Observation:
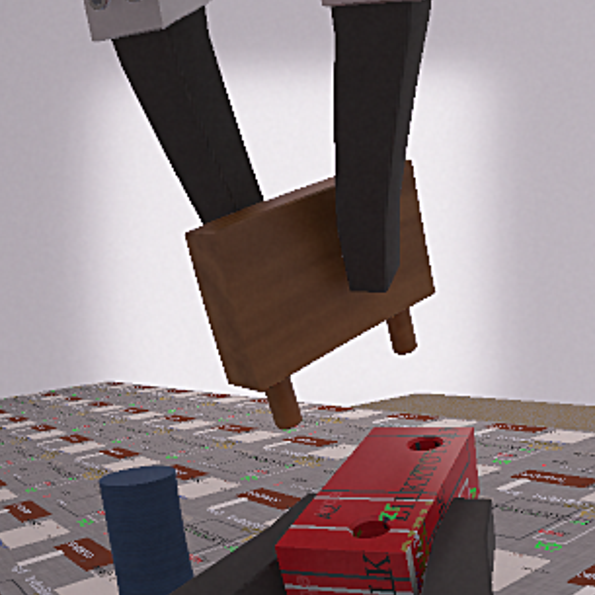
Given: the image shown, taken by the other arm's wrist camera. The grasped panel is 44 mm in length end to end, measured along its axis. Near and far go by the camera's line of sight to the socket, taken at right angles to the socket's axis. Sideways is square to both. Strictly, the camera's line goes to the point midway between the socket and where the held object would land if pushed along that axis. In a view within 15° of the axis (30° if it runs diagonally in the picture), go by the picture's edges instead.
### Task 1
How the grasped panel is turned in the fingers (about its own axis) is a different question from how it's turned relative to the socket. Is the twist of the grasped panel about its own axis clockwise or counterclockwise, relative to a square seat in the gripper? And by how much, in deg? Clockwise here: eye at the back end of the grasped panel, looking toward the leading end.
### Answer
Clockwise, 27.1°

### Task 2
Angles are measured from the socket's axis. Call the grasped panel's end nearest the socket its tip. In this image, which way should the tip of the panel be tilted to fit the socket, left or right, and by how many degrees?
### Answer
Left, 7.4 degrees

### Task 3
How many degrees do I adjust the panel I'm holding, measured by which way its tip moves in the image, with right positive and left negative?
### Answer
-7.4°

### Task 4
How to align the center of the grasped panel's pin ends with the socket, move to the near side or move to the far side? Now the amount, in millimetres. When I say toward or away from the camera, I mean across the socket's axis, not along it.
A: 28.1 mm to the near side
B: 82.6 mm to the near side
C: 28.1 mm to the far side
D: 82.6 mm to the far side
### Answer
A

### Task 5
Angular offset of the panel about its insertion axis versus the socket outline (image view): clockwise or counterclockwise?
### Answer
clockwise

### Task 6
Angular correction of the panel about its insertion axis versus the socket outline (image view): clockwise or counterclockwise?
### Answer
counterclockwise

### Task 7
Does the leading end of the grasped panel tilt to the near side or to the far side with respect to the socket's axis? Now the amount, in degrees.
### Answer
Far side, 6.1°

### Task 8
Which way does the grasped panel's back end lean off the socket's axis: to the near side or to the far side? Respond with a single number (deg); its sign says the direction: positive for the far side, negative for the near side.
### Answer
-6.1

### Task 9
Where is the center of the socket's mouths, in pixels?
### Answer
[400, 480]

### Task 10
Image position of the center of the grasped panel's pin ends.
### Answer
[351, 384]

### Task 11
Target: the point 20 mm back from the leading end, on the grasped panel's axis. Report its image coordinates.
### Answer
[329, 300]

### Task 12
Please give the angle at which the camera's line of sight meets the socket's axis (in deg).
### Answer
65.3°

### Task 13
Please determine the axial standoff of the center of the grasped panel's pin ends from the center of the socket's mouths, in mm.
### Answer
11.8 mm

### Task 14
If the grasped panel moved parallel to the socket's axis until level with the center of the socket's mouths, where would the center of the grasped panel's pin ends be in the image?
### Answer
[357, 434]

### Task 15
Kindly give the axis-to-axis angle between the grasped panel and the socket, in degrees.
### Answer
9.6°
